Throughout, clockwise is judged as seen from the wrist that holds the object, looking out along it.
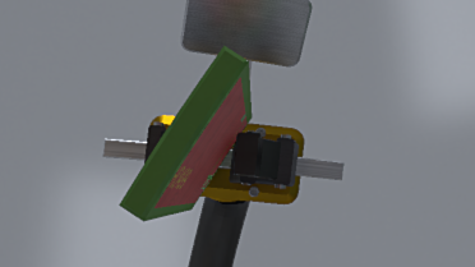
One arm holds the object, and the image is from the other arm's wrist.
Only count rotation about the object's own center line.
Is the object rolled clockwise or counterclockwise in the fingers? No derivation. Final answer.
Counterclockwise
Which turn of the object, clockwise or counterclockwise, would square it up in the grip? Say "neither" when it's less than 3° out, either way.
Clockwise
